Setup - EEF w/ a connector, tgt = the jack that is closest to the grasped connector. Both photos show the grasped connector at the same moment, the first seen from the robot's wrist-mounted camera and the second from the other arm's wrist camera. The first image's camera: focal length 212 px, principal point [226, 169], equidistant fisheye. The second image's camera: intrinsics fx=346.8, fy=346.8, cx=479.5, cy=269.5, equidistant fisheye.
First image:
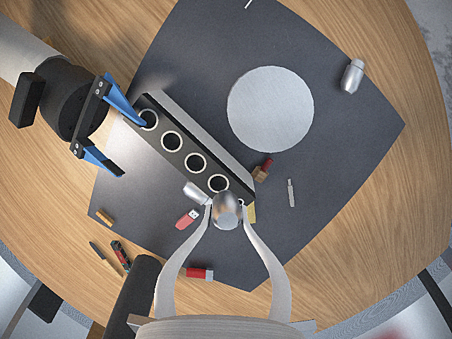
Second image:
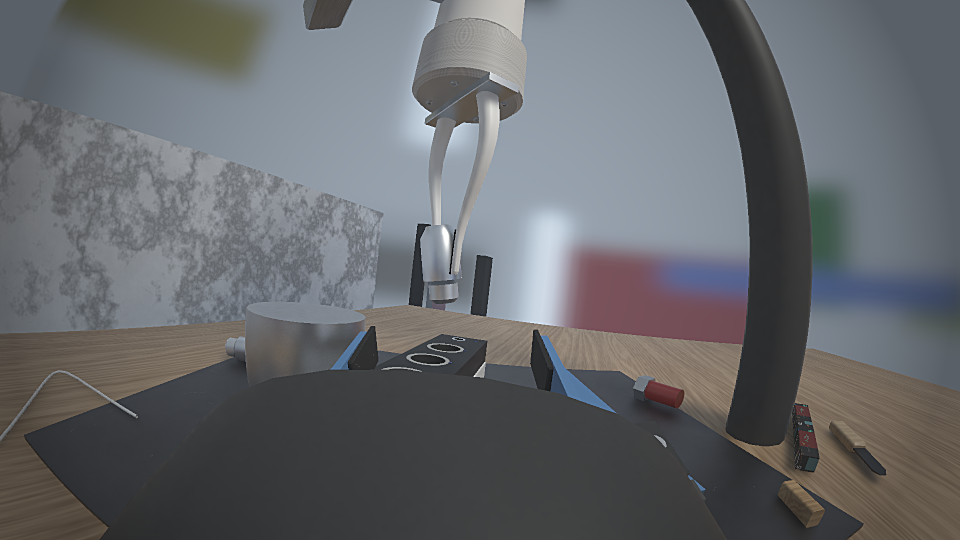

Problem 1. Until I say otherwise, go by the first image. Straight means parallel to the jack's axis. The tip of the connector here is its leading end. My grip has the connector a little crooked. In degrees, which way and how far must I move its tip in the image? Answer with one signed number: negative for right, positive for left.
-3°
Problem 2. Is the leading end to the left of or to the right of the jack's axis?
right
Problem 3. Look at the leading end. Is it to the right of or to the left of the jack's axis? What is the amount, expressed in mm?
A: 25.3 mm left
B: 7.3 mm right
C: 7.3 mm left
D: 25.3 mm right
B
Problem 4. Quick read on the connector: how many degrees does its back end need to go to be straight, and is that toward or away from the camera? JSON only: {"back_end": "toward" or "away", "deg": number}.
{"back_end": "away", "deg": 10}
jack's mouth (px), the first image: [218, 183]
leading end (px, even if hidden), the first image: [224, 197]
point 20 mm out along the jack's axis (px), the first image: [217, 193]
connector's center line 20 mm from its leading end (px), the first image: [225, 206]
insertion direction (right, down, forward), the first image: [0.02, -0.41, 0.91]
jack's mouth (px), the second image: [445, 347]
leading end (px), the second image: [444, 302]
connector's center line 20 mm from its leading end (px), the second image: [441, 269]
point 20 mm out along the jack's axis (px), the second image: [448, 315]
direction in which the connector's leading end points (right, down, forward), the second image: [0.08, 1.00, 0.03]
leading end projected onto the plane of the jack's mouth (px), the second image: [440, 344]
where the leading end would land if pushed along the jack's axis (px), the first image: [225, 184]
